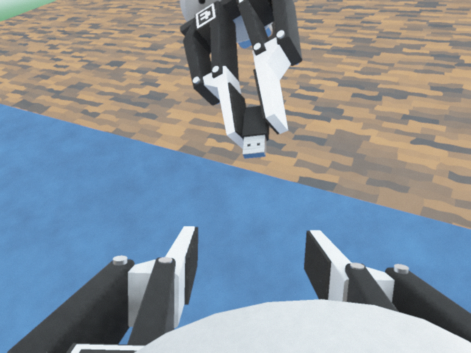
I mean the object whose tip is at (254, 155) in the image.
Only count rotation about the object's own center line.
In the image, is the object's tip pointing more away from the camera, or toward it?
toward
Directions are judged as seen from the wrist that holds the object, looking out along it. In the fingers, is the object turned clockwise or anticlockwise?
anticlockwise
